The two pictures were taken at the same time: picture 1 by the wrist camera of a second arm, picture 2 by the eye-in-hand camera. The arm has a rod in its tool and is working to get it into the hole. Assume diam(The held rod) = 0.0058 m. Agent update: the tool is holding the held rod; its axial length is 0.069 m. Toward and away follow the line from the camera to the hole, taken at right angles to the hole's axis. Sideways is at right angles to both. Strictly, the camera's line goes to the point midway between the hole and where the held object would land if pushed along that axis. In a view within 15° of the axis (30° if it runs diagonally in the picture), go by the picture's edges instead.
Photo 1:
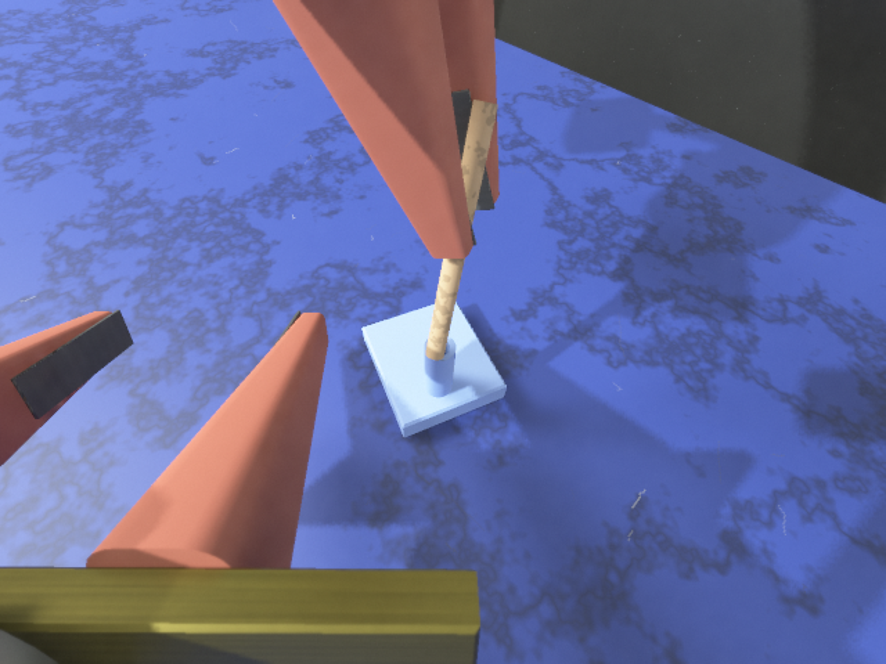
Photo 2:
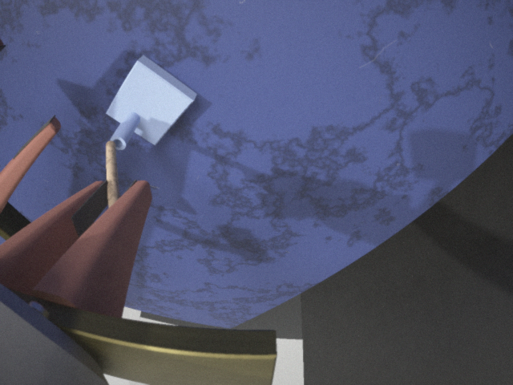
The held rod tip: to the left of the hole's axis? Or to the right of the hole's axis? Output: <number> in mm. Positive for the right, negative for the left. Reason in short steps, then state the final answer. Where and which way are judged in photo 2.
Tip at x=110, y=145, hole at x=117, y=143
Gap along the axis ≈ 1.5 mm
Pushed straight in, it lands at x=111, y=143
Its miss has a component of 5.1 px to the left
Scale that way ≈ 1.67 px/mm
Offset = 5.1 / 1.67 = 3.1 mm
Final answer: -3.1
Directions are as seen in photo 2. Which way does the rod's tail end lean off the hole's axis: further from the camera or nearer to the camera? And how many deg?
nearer, 20°
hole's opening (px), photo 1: x=440, y=347
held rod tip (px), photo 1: x=434, y=354
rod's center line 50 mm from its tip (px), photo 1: x=468, y=187
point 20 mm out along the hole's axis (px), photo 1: x=442, y=307
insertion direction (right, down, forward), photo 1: [-0.03, 0.58, 0.82]
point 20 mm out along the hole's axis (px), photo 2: x=103, y=168
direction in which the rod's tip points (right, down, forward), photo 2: [-0.43, -0.67, 0.60]
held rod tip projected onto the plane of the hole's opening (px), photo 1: x=434, y=357
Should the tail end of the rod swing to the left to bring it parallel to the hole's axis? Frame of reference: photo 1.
yes
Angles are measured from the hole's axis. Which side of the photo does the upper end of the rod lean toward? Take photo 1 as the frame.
The right.
